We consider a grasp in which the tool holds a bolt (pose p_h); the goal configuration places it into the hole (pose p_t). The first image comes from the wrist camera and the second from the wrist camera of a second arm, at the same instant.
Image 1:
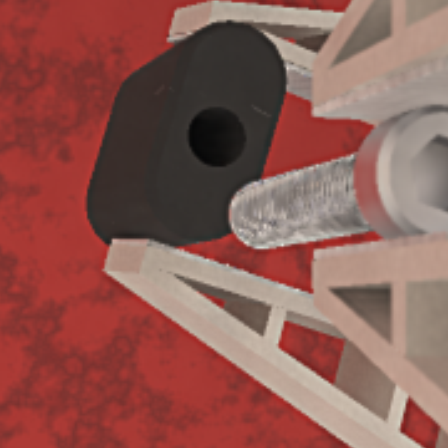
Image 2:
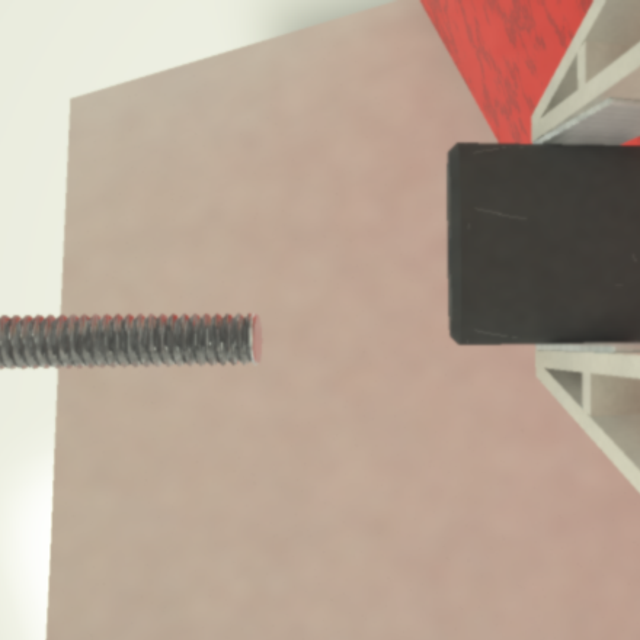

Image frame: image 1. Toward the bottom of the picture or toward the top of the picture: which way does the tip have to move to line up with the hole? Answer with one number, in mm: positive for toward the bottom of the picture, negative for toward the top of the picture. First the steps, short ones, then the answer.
Tip at (259, 215), hole at (217, 137)
Gap along the axis ≈ 28.4 mm
Pushed straight in, it lands at (194, 229)
Its miss has a component of 81.8 px toward the bottom of the picture
Scale that way ≈ 7.43 px/mm
Offset = 81.8 / 7.43 = 11.0 mm
So: -11.0

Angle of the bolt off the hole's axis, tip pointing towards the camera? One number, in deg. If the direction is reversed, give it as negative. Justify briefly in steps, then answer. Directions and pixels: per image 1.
If it were straight, the bolt would be seen about 18° from end-on
It's seen about 18° from end-on
Its tail end leans 18 - 18 = 0°
So: 0

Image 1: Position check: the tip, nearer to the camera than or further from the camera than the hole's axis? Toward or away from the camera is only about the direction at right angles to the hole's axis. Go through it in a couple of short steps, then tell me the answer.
Image 1: tip at (259, 215), hole at (217, 137)
Image 2: tip at (258, 339), hole at (448, 251)
Let g be the gap along the axis, d the offset away from image 1's camera, and s the offset downward in image 1
s ≈ 11.0 mm
In image 1 it looks 1.1 mm out along the axis: 0.31 g + 0.95 d - 0.08 s = 1.1
In image 2 it looks 28.3 mm out along the axis: 1.0 g - 0.03 d - 0.03 s = 28.3
Solving: g = 28.4 mm, d = -7.2 mm
So: nearer
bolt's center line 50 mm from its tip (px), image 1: (433, 177)
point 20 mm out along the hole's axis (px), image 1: (262, 118)
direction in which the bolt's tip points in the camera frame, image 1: [-0.35, -0.01, 0.94]
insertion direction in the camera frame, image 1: [-0.35, -0.01, 0.94]
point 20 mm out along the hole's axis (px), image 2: (315, 251)
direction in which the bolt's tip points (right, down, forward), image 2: [0.99, -0.01, 0.14]
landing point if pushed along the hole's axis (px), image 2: (450, 336)
